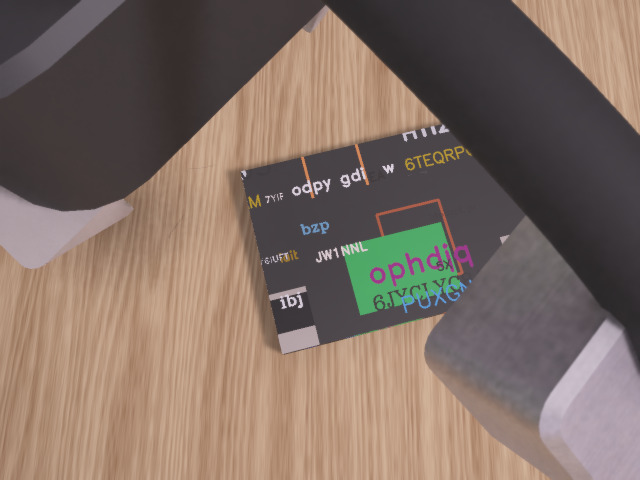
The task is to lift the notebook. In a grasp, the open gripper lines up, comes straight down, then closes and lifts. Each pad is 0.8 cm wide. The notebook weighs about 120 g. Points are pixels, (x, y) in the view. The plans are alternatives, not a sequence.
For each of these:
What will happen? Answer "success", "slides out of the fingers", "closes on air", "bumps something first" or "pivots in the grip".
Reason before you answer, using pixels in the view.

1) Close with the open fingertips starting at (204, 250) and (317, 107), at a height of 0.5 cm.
Way in: clear.
The fingers overlap it by 0.7 cm from their tips.
They meet a corner or a slope.
That's too steep for friction to hold.
Answer: slides out of the fingers

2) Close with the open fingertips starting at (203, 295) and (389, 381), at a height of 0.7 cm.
Way in: clear.
The fingers overlap it by 0.5 cm from their tips.
They meet a corner or a slope.
That's too steep for friction to hold.
Answer: slides out of the fingers
